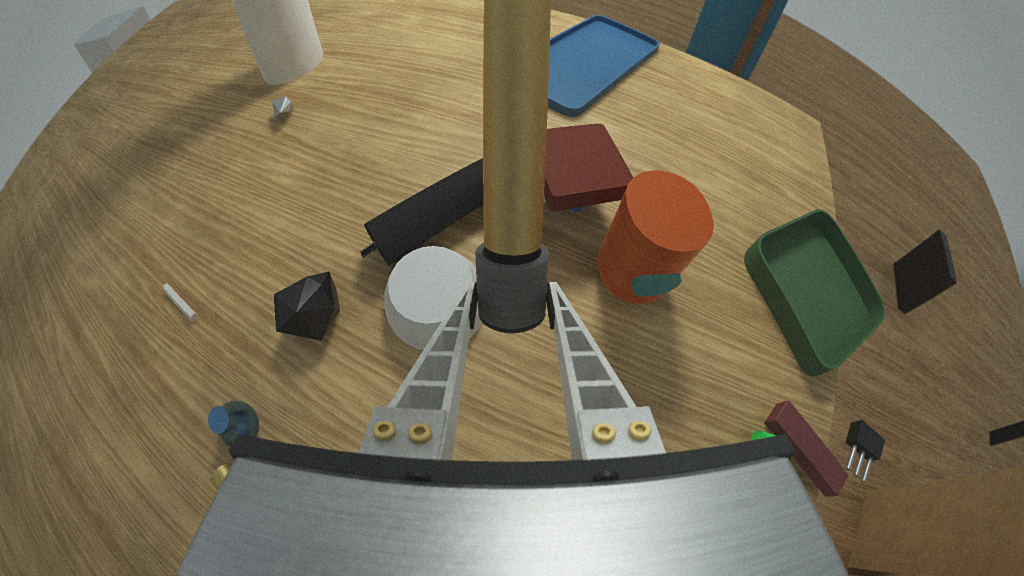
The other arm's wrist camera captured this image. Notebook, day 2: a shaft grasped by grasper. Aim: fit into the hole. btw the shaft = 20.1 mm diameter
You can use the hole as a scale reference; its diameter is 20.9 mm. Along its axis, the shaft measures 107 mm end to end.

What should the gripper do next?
It's lined up and straight, so guide it straight in.
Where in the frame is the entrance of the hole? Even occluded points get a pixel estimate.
(512, 250)
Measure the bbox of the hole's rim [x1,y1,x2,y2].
[482, 238, 541, 264]
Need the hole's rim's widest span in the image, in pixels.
59
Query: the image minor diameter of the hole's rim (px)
26
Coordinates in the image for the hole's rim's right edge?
(541, 250)
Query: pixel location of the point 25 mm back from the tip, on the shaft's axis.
(514, 173)
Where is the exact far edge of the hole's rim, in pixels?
(512, 238)
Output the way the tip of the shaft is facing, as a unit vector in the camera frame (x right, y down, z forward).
[-0.02, 0.86, 0.50]
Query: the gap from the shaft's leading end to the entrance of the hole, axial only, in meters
0.0031
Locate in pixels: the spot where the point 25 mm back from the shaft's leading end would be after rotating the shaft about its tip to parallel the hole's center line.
(512, 173)
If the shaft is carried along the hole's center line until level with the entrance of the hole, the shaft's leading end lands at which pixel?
(512, 250)
